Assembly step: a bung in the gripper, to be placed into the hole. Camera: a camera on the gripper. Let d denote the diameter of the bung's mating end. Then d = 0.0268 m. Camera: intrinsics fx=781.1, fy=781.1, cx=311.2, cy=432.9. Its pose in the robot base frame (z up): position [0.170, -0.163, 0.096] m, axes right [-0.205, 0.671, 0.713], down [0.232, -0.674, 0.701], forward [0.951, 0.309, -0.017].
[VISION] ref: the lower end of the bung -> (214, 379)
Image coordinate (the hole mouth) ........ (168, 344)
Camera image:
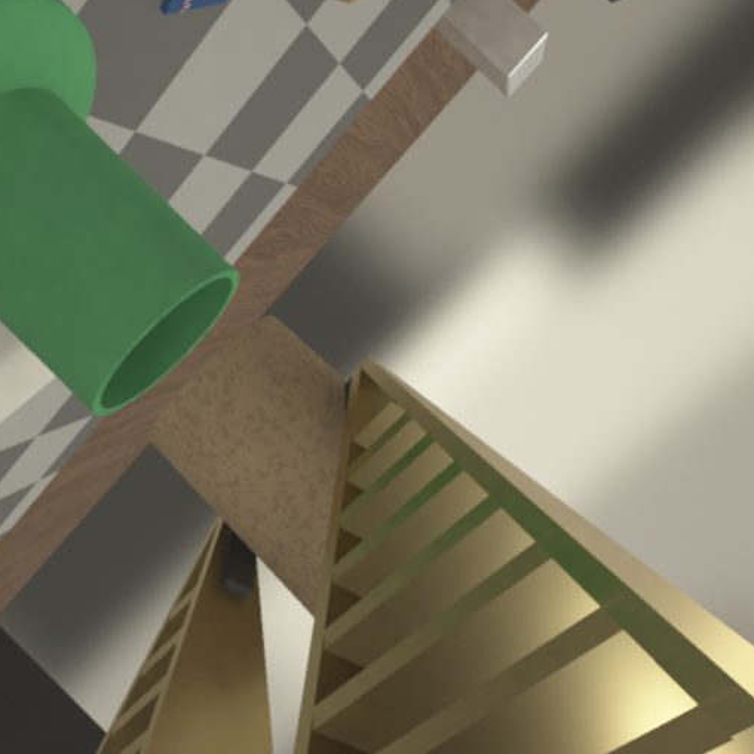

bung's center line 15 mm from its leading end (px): (287, 452)
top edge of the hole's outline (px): (231, 281)
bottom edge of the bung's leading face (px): (152, 442)
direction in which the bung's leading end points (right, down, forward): [-0.71, -0.70, 0.05]

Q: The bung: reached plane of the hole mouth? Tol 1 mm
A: no
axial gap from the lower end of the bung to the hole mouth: 9.3 mm
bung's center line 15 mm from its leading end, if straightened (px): (287, 452)
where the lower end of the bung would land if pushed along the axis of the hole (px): (168, 335)

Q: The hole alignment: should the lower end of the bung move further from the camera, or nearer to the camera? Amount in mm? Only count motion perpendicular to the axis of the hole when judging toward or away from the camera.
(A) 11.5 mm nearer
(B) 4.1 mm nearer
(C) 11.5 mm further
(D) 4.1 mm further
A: D

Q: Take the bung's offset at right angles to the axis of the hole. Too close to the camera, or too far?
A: Too close.

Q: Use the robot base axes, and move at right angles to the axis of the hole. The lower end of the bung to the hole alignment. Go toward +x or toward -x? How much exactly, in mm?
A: +x, 4.2 mm

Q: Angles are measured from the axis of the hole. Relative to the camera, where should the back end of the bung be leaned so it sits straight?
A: Away from the camera

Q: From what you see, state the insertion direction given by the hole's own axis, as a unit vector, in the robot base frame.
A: [0.00, 0.00, -1.00]

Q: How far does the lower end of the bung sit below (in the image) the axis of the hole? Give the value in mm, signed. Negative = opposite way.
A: -1.0

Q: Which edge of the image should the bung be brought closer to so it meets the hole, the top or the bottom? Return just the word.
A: bottom

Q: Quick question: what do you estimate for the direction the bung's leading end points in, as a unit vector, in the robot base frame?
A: [0.03, 0.01, -1.00]
